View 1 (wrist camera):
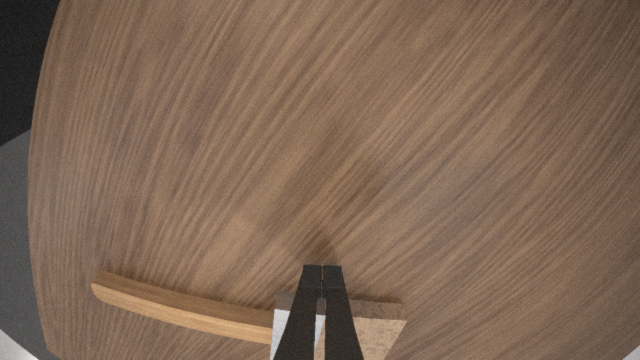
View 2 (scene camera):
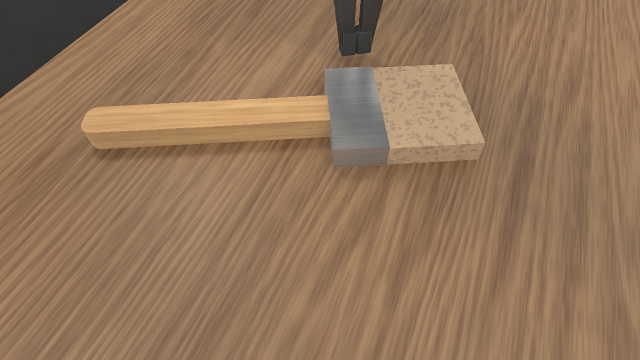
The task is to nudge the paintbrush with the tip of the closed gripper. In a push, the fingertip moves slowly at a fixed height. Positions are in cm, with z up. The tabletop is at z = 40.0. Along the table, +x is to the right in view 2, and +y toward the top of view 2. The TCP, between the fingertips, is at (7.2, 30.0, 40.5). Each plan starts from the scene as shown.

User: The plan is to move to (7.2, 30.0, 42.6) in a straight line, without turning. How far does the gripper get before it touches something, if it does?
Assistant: All the way

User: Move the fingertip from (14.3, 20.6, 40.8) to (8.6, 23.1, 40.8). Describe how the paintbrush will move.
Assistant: It slides, and turns counterclockwise by about 10° (seen from above).

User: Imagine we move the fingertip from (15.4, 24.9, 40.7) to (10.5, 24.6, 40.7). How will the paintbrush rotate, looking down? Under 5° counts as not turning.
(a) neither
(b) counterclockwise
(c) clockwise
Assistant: a

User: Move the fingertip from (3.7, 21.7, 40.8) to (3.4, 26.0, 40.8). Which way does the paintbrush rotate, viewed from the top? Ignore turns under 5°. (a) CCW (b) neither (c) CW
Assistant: c

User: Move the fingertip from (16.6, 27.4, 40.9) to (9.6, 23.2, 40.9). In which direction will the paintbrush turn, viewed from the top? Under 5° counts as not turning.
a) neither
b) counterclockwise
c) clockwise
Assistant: c

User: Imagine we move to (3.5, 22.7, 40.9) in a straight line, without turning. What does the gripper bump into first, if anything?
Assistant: The paintbrush

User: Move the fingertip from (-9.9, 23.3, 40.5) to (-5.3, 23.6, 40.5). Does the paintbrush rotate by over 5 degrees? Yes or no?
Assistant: No

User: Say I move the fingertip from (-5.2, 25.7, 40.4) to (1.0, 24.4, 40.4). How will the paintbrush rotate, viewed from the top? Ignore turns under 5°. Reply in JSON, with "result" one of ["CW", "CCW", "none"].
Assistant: {"result": "CCW"}

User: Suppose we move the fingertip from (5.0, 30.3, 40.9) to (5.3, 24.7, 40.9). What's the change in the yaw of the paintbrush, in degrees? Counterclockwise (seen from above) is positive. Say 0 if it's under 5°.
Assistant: 0

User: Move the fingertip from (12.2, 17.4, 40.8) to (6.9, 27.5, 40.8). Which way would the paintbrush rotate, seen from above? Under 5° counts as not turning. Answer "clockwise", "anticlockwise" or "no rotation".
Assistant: anticlockwise

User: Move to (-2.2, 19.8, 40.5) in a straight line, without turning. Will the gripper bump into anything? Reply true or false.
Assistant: true

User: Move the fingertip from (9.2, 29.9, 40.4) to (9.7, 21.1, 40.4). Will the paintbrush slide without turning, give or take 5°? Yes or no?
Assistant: No

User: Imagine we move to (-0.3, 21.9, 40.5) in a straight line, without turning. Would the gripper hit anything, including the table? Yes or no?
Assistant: Yes

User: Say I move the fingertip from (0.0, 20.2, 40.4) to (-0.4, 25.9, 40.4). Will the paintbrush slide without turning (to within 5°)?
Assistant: No.

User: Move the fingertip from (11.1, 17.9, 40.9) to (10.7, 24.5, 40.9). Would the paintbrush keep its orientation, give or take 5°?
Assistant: No.

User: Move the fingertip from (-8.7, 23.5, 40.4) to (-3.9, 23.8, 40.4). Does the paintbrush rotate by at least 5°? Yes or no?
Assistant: No
